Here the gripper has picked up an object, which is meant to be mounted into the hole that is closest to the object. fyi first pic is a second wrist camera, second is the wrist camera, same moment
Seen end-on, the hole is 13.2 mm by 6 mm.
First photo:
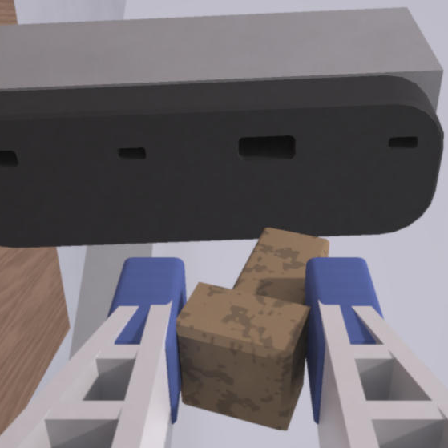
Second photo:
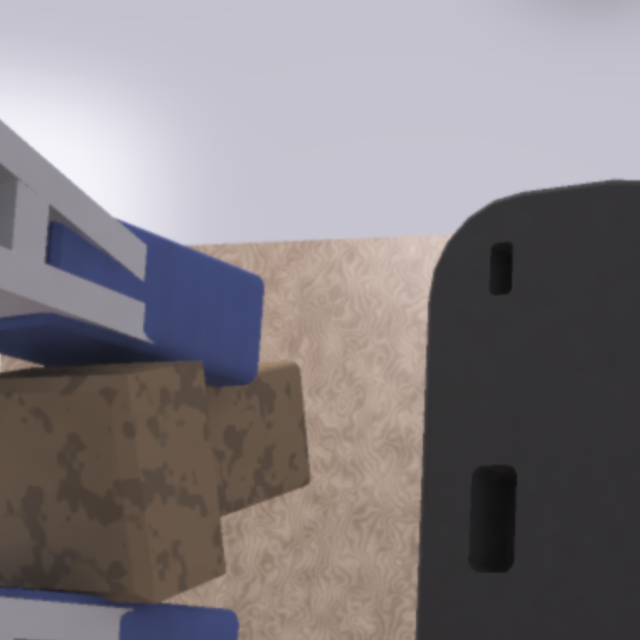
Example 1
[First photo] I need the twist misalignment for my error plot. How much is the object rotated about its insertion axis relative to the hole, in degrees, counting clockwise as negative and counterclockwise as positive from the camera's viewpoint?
-2°
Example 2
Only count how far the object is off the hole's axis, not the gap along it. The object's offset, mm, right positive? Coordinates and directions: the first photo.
4.3 mm
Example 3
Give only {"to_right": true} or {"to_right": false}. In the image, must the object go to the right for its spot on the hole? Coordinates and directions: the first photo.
{"to_right": false}
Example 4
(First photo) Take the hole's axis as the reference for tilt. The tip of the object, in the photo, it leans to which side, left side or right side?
right
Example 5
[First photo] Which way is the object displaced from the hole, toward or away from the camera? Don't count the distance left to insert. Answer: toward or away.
toward
